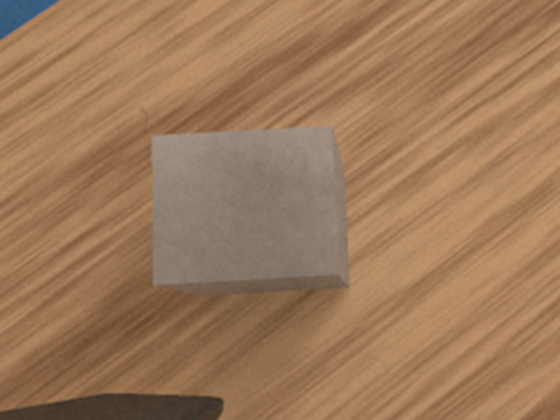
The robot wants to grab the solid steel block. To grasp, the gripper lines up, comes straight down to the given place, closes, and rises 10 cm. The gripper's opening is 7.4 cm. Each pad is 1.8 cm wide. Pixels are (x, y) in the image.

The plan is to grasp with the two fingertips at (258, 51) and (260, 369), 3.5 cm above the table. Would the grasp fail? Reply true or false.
false
